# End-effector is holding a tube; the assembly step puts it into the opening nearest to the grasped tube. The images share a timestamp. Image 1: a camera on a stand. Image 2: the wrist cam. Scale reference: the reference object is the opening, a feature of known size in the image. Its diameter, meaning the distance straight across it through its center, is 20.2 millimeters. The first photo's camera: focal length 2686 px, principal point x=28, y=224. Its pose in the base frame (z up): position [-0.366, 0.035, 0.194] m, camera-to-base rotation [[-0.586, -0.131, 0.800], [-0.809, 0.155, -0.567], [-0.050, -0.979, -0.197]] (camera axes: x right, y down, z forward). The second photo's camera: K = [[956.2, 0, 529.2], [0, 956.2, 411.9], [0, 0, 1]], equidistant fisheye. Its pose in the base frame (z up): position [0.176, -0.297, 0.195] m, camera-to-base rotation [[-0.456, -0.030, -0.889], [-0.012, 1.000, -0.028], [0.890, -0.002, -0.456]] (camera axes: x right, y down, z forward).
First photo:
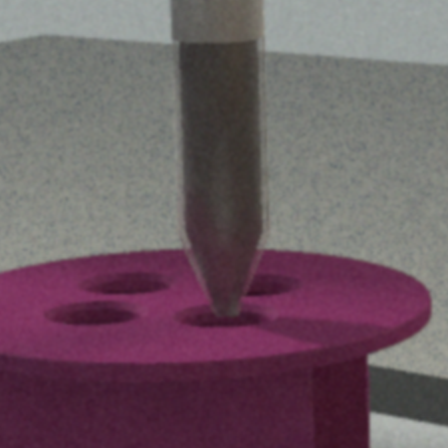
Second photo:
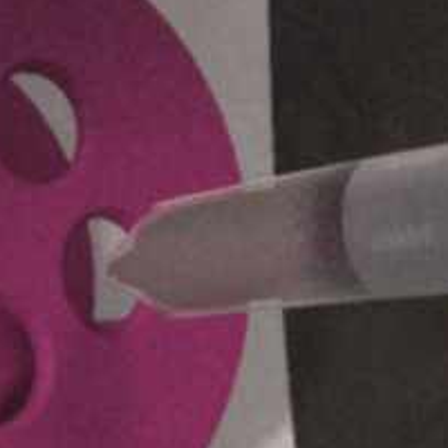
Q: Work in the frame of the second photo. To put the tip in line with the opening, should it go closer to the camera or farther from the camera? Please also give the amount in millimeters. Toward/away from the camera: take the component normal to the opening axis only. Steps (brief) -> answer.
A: The second photo: tip at x=112, y=270, opening at x=111, y=271
The first photo: tip at x=226, y=314, opening at x=225, y=315
Let g be the gap along the axis, d the offset away from the second photo's camera, and s the offset downward in the second photo
s ≈ -0.2 mm
In the second photo it looks 0.2 mm out along the axis: 0.62 g + 0.78 d = 0.2
In the first photo it looks 0.2 mm out along the axis: 0.97 g - 0.13 d - 0.19 s = 0.2
Solving: g = 0.2 mm, d = 0.1 mm
So: closer, 0.1 mm

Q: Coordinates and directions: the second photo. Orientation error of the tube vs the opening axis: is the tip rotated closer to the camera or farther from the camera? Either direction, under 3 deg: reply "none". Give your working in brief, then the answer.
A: Tip at x=112, y=270
50 mm back along its center line: x=327, y=235
If it were straight, that would be at x=327, y=237
The difference has a component of 0.8 px farther from the camera
At about 4.31 px/mm, that's 0.8 / 4.31 = 0.2 mm
Its tail end leans asin(0.2 / 50) = 0° that way
So: none

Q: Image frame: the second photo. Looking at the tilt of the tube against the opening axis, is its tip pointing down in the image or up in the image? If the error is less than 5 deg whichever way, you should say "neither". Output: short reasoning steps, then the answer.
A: Tip at x=112, y=270
50 mm back along its center line: x=327, y=235
If it were straight, that would be at x=327, y=237
The difference has a component of 1.8 px up in the image
At about 6.9 px/mm, that's 1.8 / 6.9 = 0.3 mm
Its tail end leans asin(0.3 / 50) = 0° that way
So: neither

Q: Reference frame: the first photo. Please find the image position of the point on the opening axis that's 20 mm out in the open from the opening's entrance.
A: x=222, y=224

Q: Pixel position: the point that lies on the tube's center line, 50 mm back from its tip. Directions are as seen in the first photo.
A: x=219, y=85

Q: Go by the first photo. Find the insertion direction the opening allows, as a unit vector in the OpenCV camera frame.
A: [0.05, 0.98, 0.20]

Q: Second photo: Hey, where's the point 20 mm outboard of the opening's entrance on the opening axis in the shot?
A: x=185, y=259

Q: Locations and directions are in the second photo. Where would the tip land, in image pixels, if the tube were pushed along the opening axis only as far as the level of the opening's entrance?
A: x=112, y=270

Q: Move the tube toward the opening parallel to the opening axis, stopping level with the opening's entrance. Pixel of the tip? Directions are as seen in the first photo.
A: x=226, y=315
